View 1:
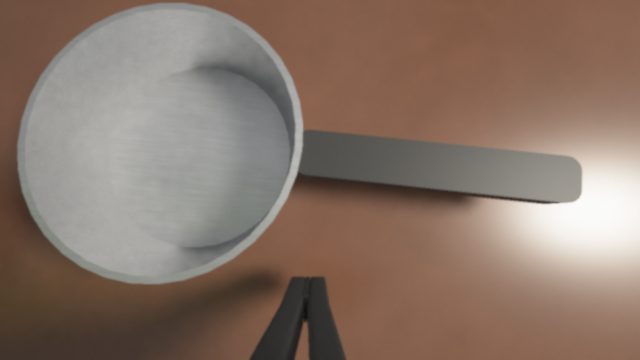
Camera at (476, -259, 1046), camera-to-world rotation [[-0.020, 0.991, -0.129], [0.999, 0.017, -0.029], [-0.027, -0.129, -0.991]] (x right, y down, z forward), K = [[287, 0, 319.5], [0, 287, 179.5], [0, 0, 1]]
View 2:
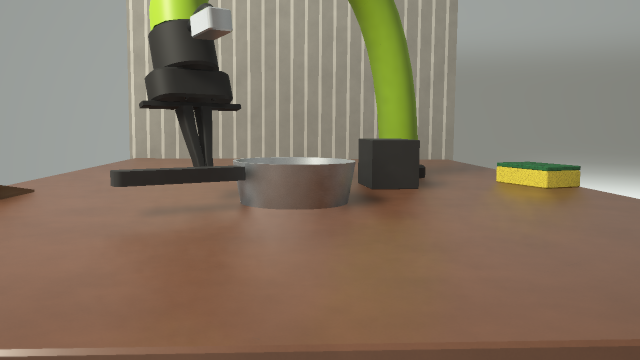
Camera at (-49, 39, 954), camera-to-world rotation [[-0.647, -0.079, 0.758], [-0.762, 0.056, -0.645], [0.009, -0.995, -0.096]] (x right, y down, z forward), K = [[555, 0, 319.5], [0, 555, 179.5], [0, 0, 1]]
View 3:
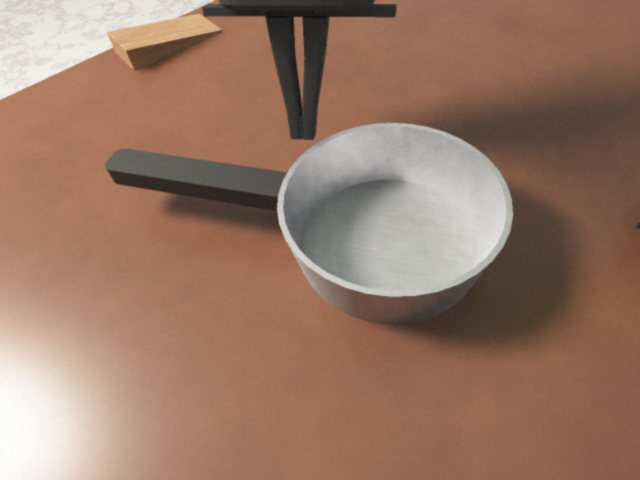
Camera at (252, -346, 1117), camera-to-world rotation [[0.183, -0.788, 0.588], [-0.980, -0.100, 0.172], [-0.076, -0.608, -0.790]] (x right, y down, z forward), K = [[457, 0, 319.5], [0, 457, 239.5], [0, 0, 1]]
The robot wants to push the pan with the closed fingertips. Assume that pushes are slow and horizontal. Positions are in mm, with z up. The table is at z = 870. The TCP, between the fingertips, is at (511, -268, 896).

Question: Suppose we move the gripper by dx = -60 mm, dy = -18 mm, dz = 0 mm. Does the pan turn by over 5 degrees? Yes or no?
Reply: Yes
